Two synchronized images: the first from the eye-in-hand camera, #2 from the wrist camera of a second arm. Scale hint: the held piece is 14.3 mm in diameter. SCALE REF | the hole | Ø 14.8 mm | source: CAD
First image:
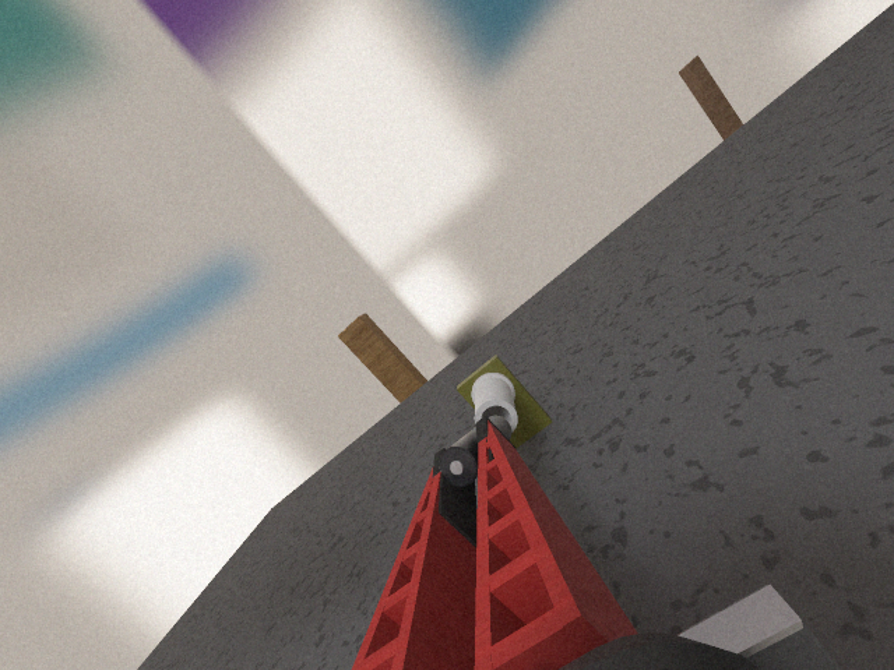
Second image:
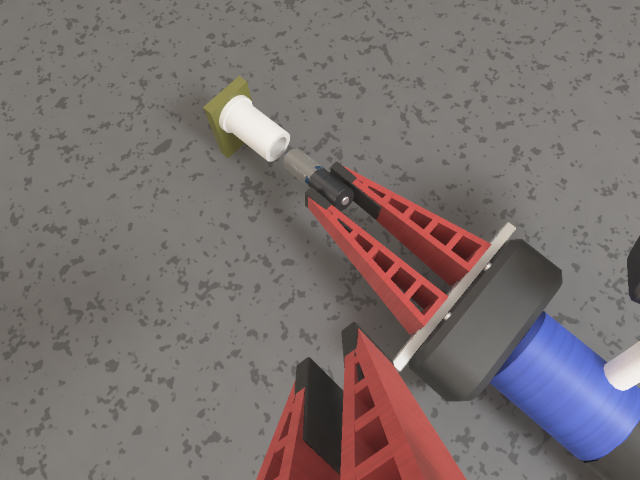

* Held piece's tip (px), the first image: (496, 430)
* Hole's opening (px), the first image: (496, 419)
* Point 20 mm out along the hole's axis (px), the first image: (498, 438)
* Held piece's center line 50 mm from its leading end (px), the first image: (457, 467)
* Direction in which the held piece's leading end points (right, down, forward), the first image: [0.37, -0.07, 0.93]
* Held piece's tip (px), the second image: (292, 158)
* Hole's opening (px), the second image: (278, 147)
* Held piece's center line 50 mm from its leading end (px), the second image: (344, 200)
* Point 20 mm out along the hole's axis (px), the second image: (302, 166)
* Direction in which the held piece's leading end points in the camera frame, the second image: [-0.60, -0.54, 0.59]
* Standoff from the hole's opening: 12 mm
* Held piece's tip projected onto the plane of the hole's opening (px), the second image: (278, 147)
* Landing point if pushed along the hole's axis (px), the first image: (495, 419)
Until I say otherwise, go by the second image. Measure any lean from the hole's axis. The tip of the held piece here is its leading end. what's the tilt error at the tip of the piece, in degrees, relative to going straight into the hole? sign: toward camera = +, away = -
-21°
